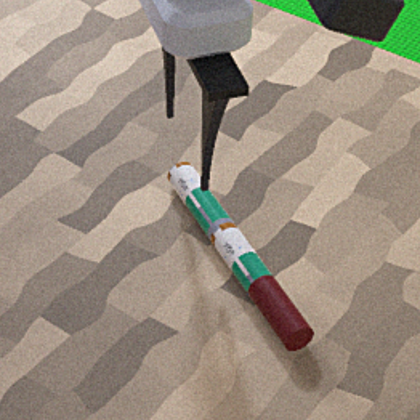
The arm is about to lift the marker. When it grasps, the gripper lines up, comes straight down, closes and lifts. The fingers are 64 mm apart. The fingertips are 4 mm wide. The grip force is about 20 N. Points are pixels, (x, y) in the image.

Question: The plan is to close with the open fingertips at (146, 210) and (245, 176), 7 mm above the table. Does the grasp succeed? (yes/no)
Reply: yes
